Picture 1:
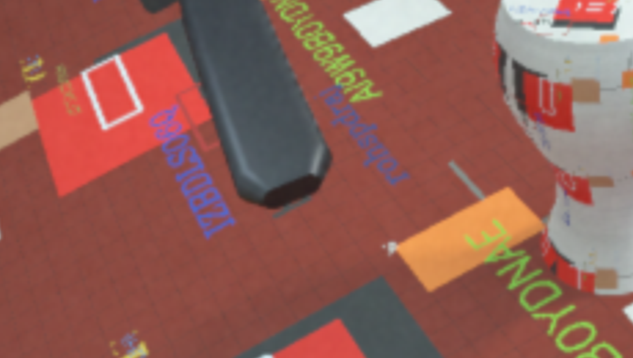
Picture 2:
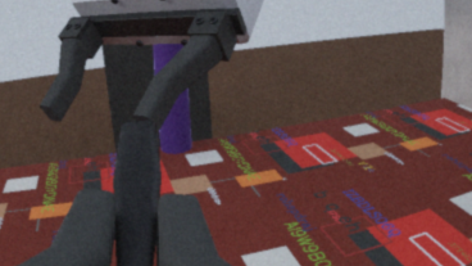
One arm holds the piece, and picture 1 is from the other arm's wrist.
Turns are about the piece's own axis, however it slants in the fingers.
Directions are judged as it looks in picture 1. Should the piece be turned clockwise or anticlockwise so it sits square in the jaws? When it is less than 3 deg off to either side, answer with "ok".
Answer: anticlockwise
